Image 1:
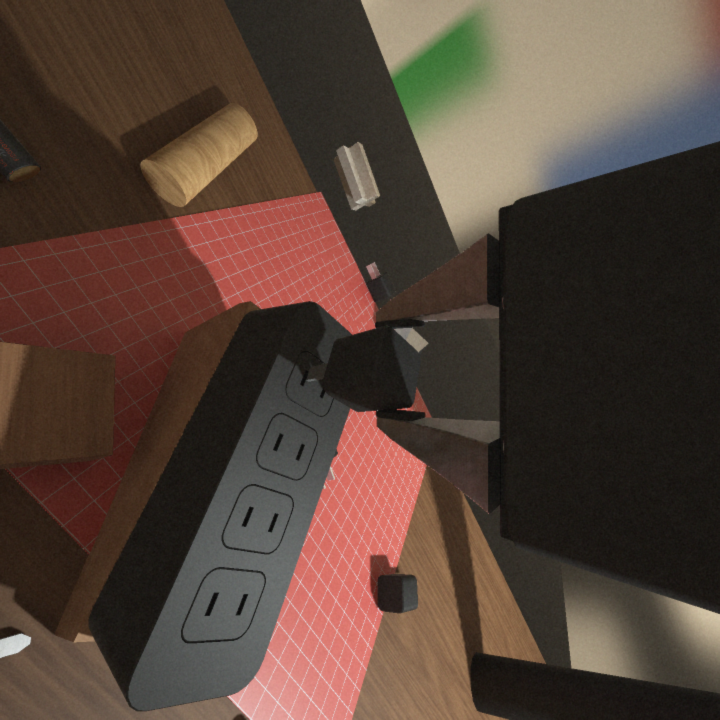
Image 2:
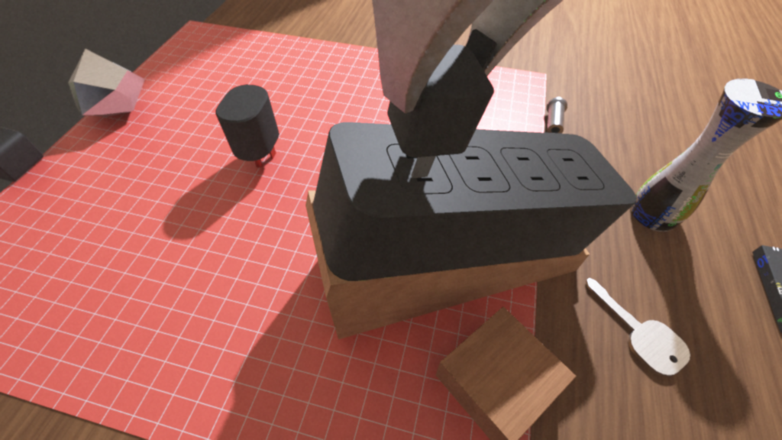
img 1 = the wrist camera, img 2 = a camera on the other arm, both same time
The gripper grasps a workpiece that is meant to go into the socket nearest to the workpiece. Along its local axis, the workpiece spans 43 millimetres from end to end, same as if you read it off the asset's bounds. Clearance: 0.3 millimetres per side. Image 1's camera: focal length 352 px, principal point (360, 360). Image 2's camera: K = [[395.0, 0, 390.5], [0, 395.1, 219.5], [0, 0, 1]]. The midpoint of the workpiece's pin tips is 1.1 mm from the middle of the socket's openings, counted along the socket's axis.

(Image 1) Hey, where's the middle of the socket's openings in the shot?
(314, 384)

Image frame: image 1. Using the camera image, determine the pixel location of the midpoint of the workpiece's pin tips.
(319, 380)

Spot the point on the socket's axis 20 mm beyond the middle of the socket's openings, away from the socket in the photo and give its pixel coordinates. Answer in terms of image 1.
(348, 386)

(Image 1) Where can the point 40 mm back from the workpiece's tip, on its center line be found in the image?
(392, 368)

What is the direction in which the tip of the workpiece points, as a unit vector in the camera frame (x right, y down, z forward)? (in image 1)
[-0.74, 0.16, 0.65]

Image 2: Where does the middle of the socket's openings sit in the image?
(419, 167)

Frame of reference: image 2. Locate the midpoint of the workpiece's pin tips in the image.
(414, 164)

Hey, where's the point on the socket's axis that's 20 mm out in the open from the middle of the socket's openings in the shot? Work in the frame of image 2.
(438, 127)

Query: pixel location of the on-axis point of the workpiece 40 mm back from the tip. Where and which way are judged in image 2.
(445, 77)

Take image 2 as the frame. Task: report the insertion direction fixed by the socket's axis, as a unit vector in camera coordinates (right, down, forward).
[-0.29, 0.63, 0.72]

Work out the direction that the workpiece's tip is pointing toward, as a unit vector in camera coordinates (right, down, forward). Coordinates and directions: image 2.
[-0.19, 0.55, 0.81]

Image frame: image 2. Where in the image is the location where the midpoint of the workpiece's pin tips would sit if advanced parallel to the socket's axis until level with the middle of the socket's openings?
(413, 166)

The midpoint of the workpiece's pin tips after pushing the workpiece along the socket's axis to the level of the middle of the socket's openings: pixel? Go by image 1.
(317, 380)

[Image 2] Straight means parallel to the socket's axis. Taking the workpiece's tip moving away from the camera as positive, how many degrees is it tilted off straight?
8°

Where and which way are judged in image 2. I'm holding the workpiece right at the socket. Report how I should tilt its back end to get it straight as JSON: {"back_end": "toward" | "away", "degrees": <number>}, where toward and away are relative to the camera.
{"back_end": "away", "degrees": 8}

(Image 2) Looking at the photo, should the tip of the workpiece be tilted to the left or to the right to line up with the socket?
To the left.

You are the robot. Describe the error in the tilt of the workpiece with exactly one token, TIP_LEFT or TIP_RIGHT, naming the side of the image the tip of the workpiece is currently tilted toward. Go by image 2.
TIP_RIGHT

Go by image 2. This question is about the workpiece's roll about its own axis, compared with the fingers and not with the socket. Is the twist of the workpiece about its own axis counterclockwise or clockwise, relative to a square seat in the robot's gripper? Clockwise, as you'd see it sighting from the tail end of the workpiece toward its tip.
clockwise
